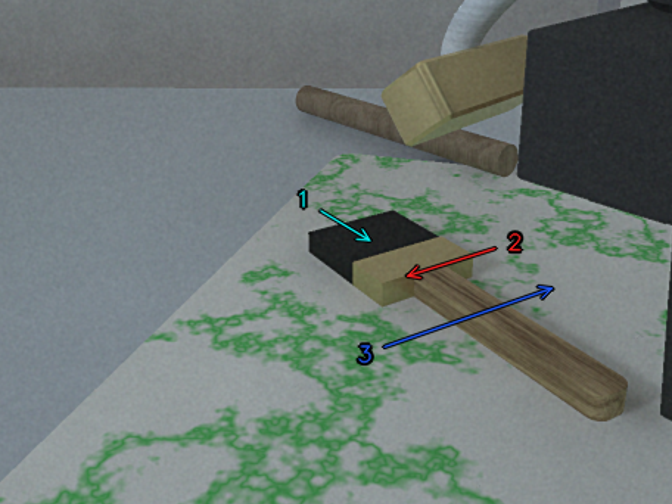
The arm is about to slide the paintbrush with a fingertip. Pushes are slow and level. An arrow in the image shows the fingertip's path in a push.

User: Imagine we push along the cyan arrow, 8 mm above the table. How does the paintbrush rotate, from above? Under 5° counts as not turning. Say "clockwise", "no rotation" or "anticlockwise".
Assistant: no rotation
